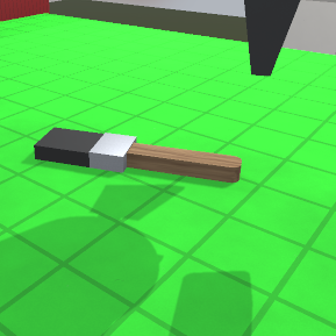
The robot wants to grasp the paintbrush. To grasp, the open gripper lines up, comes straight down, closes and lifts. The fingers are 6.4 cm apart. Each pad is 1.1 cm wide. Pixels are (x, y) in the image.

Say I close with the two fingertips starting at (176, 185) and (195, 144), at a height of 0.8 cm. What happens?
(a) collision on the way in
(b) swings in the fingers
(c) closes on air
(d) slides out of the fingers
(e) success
e
